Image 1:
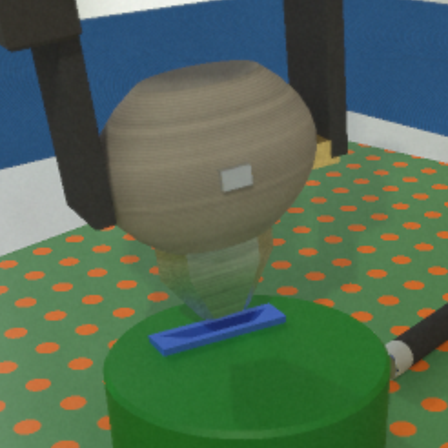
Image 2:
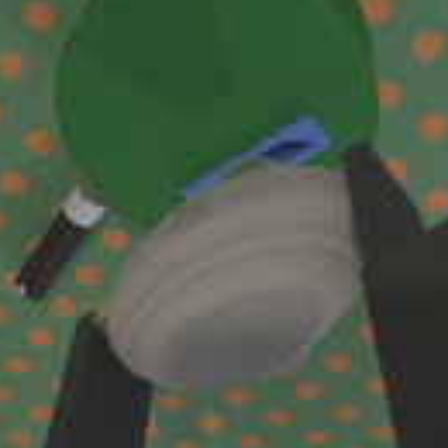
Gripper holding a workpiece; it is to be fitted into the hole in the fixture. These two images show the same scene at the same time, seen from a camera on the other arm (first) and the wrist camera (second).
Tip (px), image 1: [227, 313]
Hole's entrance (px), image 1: [218, 325]
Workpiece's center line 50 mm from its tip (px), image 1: [204, 132]
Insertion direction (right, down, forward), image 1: [0.00, 0.84, 0.55]
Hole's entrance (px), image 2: [255, 169]
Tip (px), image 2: [239, 167]
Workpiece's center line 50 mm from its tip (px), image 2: [239, 295]
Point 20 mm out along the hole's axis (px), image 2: [250, 217]
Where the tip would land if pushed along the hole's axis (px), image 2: [241, 154]
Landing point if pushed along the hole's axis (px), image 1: [228, 332]
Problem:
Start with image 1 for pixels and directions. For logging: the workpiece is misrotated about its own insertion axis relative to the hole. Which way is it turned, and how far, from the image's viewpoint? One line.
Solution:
clockwise 4 degrees
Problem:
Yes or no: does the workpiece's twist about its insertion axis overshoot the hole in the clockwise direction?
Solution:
Yes
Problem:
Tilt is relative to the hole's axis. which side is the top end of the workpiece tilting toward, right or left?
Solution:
left
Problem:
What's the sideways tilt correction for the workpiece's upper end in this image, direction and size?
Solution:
Right, 4°
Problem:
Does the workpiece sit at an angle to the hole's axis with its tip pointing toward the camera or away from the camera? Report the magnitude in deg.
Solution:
Away, 4°
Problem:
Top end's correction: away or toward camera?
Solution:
away
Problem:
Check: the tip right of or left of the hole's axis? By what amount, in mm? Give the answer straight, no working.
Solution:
Right, 3 mm
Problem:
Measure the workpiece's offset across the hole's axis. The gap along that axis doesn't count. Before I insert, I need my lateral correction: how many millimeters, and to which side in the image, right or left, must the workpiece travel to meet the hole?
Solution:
3 mm, left
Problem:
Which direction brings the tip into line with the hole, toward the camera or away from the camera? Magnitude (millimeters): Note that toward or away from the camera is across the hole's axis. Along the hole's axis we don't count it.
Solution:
Away, 5 mm
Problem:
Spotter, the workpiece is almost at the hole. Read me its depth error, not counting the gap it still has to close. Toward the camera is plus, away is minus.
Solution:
+5 mm
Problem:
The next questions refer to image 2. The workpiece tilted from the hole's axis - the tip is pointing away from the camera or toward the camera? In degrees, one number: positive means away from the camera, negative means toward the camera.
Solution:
5
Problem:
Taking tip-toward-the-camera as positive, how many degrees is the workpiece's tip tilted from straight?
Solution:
-5 degrees
